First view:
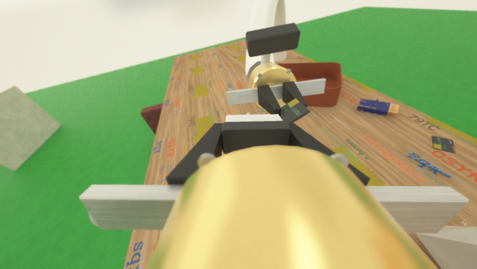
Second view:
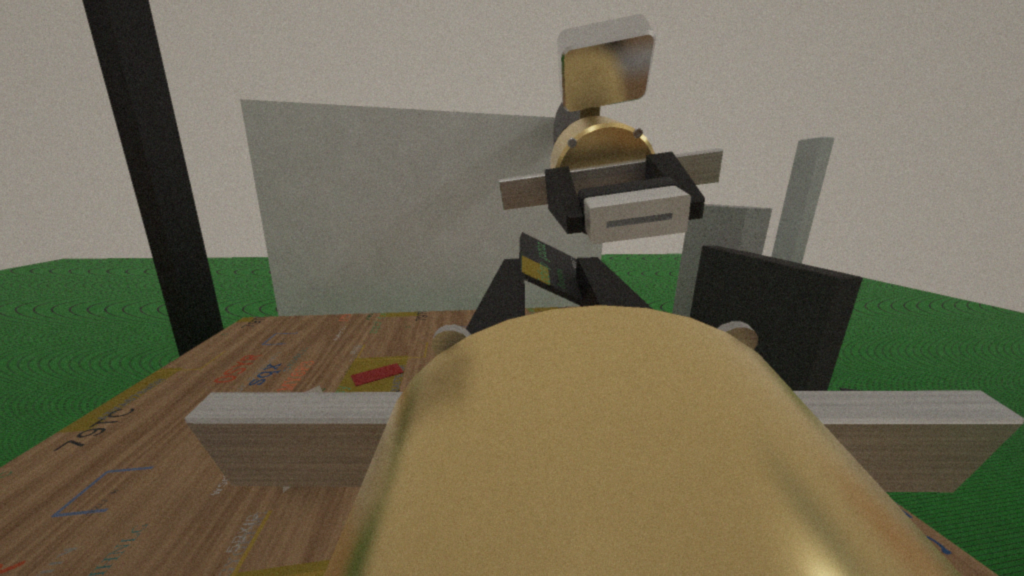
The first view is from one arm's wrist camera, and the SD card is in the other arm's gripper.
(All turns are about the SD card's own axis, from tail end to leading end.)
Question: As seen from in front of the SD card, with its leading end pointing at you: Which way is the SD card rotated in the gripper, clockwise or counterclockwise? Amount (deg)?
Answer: counterclockwise, 29°

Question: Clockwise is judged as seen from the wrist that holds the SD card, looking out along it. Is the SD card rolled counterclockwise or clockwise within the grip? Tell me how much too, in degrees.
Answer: clockwise, 29°
